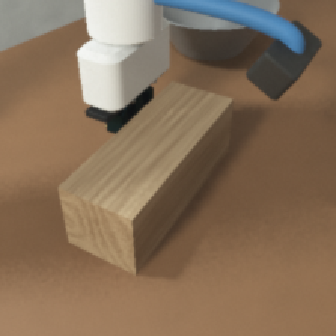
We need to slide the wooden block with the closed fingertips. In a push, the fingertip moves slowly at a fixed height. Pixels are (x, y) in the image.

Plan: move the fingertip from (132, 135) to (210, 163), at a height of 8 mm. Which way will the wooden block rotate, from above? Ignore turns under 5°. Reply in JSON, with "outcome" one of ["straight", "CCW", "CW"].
{"outcome": "CW"}
